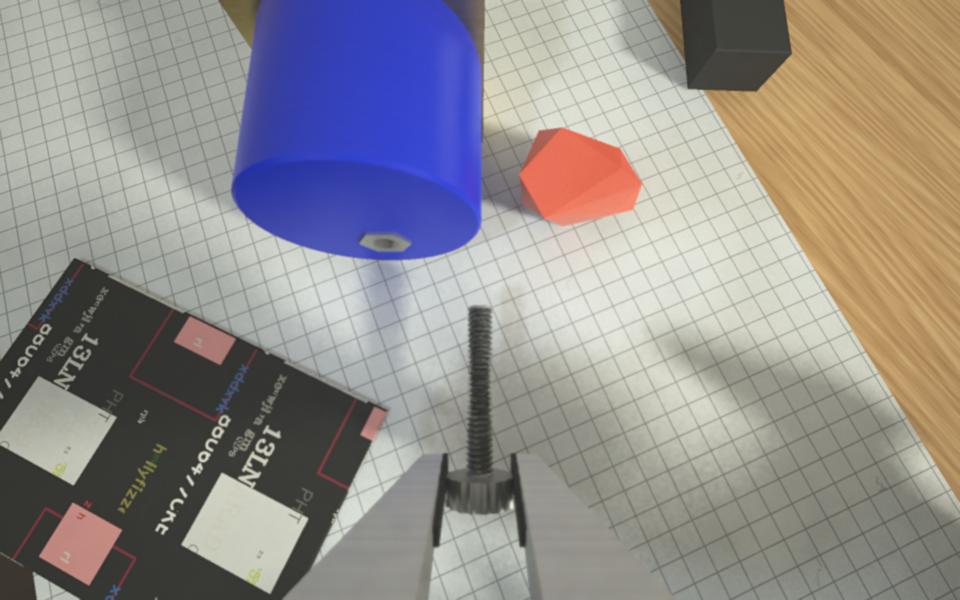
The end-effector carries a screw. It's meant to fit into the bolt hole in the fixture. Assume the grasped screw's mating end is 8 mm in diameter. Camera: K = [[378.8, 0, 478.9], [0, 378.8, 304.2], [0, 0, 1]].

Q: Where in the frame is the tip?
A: (480, 307)

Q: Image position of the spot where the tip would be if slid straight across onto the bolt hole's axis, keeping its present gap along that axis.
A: (381, 308)

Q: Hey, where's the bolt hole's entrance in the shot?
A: (385, 243)

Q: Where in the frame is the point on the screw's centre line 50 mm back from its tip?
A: (479, 482)

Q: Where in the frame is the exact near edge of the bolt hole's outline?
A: (383, 238)

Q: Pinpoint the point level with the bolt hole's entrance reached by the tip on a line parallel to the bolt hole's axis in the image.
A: (480, 241)

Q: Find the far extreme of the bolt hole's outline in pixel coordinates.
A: (386, 248)

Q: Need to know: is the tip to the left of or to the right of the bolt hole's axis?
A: Right

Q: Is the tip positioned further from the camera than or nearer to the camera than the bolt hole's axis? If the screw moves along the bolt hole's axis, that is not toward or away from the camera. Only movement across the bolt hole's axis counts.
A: Nearer
